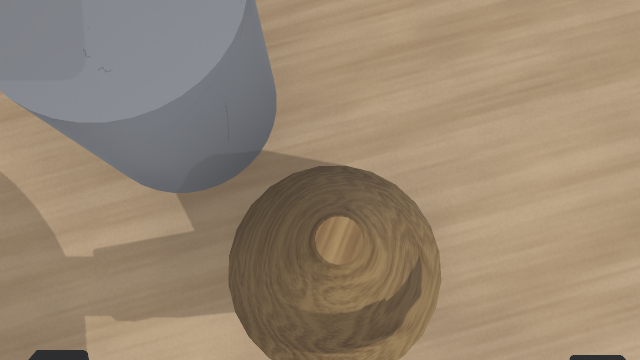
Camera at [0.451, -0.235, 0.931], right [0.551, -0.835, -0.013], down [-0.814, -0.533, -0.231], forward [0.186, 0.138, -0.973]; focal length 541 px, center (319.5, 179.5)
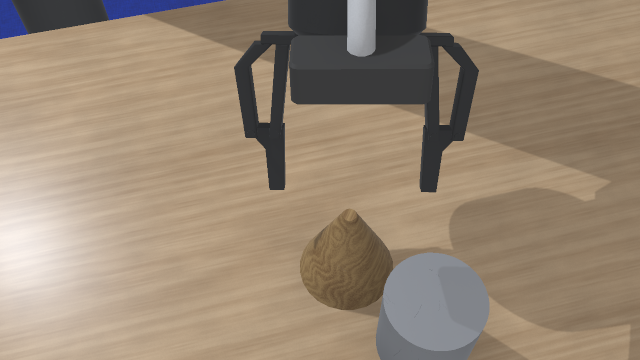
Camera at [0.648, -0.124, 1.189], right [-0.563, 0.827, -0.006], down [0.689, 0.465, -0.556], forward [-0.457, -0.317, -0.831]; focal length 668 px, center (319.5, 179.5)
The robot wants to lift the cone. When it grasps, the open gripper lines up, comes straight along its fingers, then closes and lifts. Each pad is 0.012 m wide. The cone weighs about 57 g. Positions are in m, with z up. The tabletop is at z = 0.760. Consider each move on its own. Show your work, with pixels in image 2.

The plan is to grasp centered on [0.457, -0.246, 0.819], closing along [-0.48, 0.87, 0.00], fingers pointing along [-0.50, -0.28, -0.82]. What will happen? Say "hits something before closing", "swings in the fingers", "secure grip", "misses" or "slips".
Open fingertips: [267, 201] and [402, 211]
Their height above the table: 0.059 m
Way in: clear.
The fingers overlap it by 0.019 m from their tips.
They meet a corner or a slope.
That's too steep for friction to hold.
Answer: slips

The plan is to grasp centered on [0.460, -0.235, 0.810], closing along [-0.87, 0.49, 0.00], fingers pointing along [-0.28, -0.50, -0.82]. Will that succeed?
Open fingertips: [283, 252] and [403, 199]
Their height above the table: 0.050 m
Way in: clear.
The fingers overlap it by 0.023 m from their tips.
Width at the pads: 0.027 m
Once gripped, the pads press on it about 20° from head-on.
Weight: about 57 g
Center of mass: [347, 252]
The pads can hold that.
Answer: Yes
